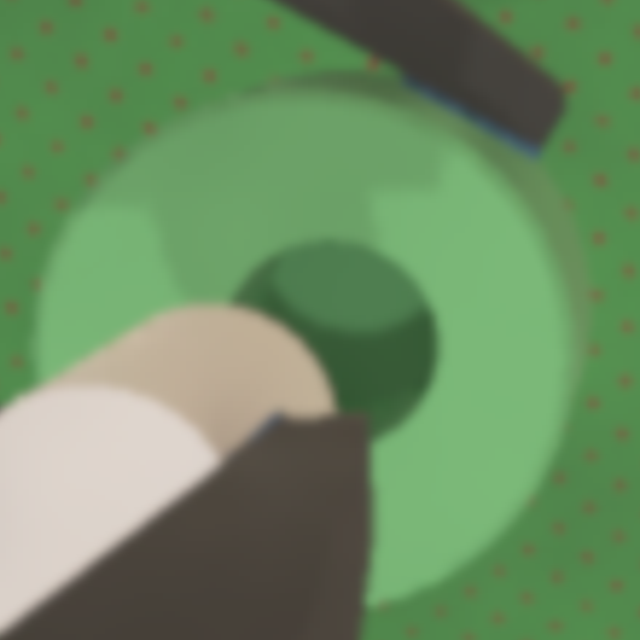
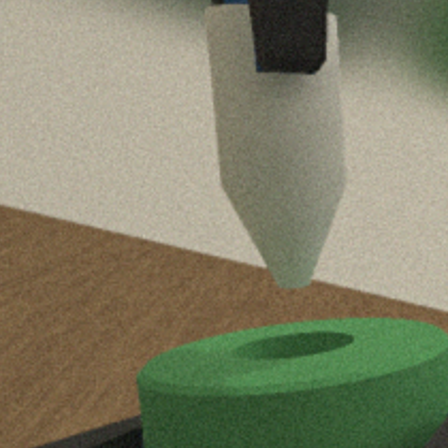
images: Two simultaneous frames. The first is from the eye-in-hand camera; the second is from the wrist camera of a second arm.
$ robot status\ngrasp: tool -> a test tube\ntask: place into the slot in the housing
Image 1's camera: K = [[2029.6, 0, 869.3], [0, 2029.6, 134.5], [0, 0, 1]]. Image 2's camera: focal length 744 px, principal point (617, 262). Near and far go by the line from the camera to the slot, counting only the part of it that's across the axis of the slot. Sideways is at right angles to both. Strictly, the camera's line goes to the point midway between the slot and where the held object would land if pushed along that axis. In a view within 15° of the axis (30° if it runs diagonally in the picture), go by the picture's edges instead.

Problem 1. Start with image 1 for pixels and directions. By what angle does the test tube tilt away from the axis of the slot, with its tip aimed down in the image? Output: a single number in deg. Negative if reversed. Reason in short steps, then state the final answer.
Tip at (269, 374)
30 mm back along its center line: (161, 468)
If it were straight, that would be at (178, 467)
The difference has a component of 0.7 px down in the image
At about 13.39 px/mm, that's 0.7 / 13.39 = 0.1 mm
Its rear end leans asin(0.1 / 30) = 0° that way
Answer: 0
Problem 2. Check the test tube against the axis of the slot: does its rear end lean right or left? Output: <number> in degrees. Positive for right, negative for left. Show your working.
Tip at (269, 374)
30 mm back along its center line: (161, 468)
If it were straight, that would be at (178, 467)
The difference has a component of 16.6 px left
At about 14.01 px/mm, that's 16.6 / 14.01 = 1.2 mm
Its rear end leans asin(1.2 / 30) = 2° that way, so its tip points right
Answer: -2
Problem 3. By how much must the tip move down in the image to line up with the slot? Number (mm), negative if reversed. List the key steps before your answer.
Tip at (269, 374), slot at (330, 345)
Gap along the axis ≈ 10.9 mm
Pushed straight in, it lands at (295, 347)
Its miss has a component of 1.5 px down in the image
Scale that way ≈ 10.57 px/mm
Offset = 1.5 / 10.57 = 0.1 mm
Answer: -0.1
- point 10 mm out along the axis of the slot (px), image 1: (309, 369)
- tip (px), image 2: (294, 285)
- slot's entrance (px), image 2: (295, 344)
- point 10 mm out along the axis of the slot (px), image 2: (289, 288)
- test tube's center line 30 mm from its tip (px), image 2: (279, 106)
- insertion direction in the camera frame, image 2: [0.03, 0.99, 0.13]
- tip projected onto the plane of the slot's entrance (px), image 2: (299, 347)
